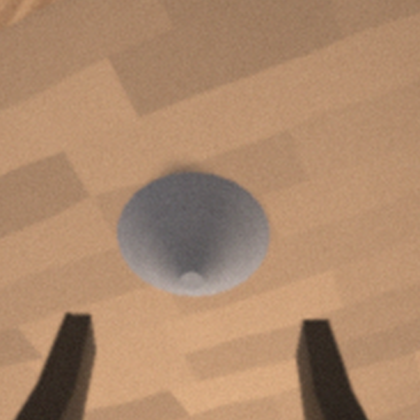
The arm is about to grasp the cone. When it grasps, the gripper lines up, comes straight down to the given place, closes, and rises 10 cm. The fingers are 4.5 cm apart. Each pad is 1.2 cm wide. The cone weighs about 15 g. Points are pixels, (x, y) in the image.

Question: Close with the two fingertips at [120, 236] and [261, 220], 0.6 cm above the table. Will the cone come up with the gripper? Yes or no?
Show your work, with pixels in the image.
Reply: Way in: clear.
The fingers overlap it by 1.6 cm from their tips.
They meet a corner or a slope.
That's too steep for friction to hold.
Answer: No
